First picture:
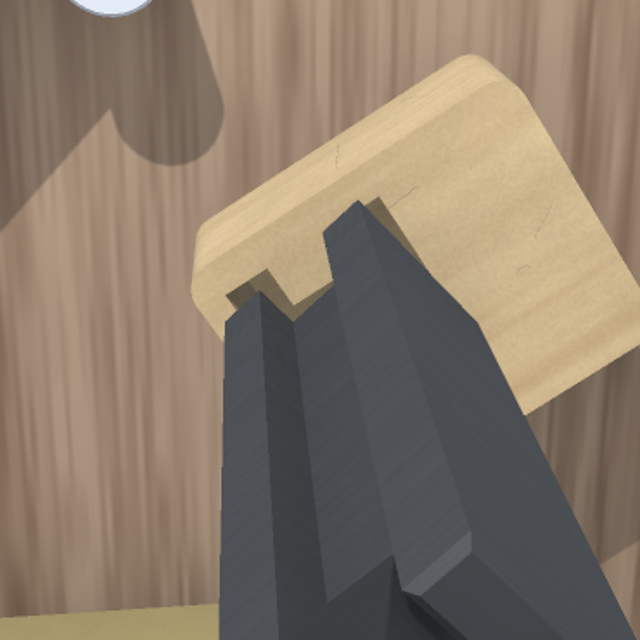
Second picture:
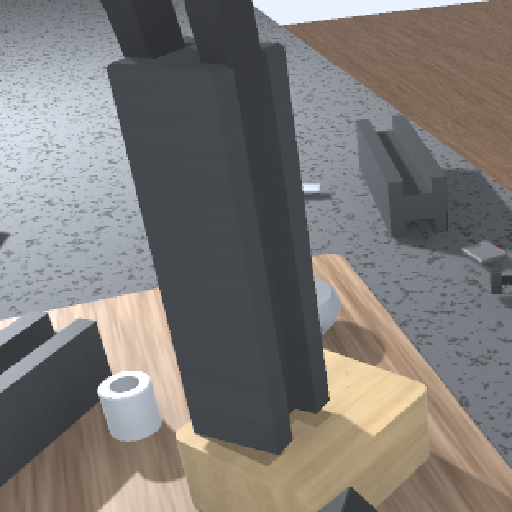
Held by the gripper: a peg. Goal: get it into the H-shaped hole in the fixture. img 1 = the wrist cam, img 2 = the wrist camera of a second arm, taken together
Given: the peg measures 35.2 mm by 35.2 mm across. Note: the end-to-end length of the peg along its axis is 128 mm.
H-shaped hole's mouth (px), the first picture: [351, 317]
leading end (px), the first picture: [352, 320]
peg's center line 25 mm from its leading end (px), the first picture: [364, 368]
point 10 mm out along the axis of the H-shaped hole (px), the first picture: [355, 335]
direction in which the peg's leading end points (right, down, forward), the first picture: [-0.12, -0.33, 0.94]
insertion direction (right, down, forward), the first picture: [-0.12, -0.33, 0.94]
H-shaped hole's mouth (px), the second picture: [264, 423]
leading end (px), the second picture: [263, 418]
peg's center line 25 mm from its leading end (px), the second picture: [253, 360]
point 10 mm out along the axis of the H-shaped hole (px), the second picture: [260, 401]
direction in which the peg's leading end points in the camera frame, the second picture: [0.03, 0.83, 0.56]
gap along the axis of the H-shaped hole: 2.1 mm
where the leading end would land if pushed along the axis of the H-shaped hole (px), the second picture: [264, 423]
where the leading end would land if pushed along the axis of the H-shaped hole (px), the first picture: [351, 316]
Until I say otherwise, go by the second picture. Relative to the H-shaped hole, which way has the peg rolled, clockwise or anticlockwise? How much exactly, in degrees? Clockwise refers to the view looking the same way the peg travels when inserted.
10° anticlockwise
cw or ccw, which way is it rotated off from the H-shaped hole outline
ccw
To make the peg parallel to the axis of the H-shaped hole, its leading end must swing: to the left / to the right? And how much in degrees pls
0°
